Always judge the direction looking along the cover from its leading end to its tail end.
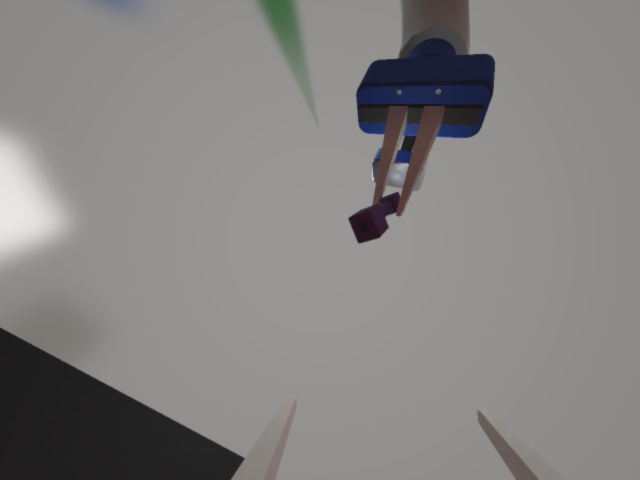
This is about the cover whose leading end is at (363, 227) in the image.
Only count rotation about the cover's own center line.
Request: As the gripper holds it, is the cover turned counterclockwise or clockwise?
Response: Counterclockwise
